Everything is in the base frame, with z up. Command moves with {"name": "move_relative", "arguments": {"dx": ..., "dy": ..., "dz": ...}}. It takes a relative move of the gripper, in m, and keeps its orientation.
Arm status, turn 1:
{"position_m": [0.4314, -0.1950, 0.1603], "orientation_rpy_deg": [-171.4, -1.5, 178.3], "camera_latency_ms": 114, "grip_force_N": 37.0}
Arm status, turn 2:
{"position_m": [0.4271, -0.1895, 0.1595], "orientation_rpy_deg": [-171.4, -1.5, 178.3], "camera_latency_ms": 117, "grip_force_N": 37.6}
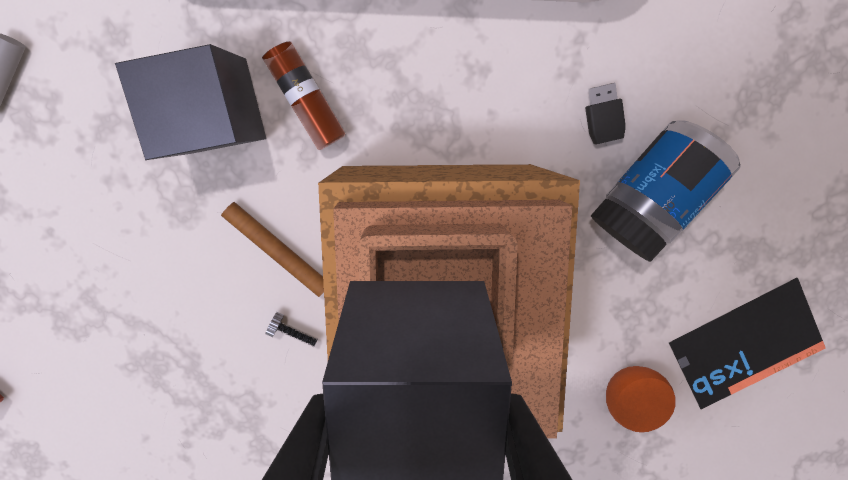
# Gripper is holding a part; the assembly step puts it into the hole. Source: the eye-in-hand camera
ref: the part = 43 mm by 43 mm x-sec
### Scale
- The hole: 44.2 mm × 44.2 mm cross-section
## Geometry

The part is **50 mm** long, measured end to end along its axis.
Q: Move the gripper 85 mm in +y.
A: {"name": "move_relative", "arguments": {"dx": 0.0000, "dy": 0.0850, "dz": 0.0000}}
